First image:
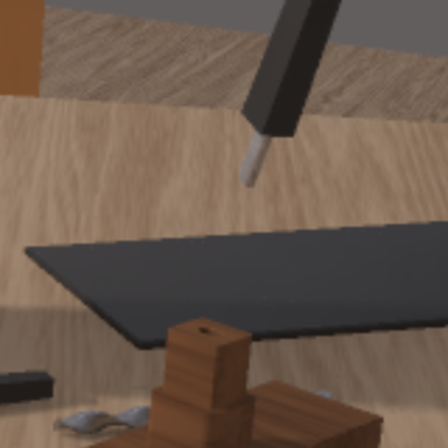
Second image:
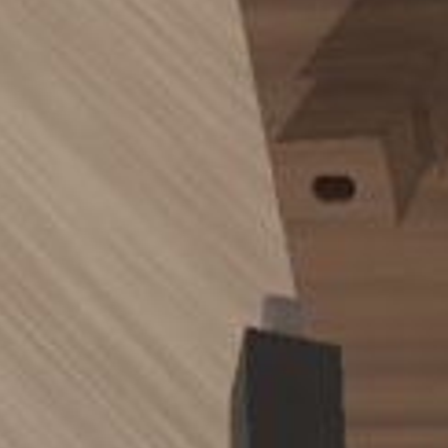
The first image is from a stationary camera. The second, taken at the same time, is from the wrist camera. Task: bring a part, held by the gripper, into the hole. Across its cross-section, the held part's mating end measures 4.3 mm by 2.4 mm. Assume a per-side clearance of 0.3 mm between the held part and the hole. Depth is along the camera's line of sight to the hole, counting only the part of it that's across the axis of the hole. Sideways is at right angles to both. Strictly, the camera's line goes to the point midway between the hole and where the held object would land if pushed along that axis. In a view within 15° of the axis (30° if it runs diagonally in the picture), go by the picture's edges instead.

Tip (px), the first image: (245, 181)
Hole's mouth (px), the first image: (210, 331)
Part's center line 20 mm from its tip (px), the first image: (282, 84)
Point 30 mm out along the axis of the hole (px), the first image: (226, 176)
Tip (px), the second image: (282, 308)
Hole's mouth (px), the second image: (334, 188)
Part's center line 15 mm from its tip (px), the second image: (285, 395)
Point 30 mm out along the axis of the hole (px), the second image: (253, 334)
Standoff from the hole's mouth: 29.4 mm
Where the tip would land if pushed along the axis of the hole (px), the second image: (357, 168)
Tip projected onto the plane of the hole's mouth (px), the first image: (229, 333)
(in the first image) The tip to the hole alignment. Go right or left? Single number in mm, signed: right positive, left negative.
-3.7
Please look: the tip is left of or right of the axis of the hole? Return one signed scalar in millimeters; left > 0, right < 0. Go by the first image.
-3.7
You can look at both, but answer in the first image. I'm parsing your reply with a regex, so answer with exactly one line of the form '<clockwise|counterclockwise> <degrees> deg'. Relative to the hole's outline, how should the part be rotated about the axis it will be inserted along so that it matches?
counterclockwise 23 deg
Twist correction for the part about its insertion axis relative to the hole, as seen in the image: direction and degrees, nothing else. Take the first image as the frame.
counterclockwise 23°
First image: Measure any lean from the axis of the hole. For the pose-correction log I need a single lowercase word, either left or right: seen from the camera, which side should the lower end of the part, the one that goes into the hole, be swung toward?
right
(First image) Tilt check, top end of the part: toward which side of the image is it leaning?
Right
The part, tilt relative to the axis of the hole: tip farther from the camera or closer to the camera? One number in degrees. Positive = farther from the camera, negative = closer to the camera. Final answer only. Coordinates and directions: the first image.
10
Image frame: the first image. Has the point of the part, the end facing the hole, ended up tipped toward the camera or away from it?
Away from it
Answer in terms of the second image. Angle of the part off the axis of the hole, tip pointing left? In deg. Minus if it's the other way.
13
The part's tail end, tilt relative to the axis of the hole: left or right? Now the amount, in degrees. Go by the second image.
13° right
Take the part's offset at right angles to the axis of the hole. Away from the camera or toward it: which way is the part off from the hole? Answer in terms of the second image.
toward
